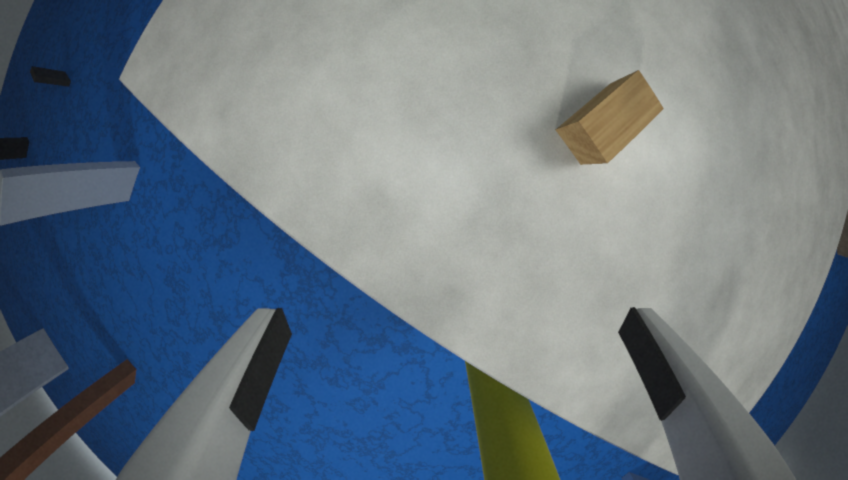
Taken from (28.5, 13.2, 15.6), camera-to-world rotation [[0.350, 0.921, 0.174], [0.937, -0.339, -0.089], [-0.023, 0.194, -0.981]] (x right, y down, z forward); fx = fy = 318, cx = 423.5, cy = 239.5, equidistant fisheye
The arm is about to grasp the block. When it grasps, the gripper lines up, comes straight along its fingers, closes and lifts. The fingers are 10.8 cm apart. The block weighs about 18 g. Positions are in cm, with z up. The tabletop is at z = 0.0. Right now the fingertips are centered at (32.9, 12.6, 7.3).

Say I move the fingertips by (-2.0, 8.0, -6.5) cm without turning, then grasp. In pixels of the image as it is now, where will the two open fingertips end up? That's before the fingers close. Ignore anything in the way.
(482, 168) and (664, 182)

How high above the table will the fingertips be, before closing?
0.9 cm

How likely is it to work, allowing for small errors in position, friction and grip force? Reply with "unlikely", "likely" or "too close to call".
unlikely
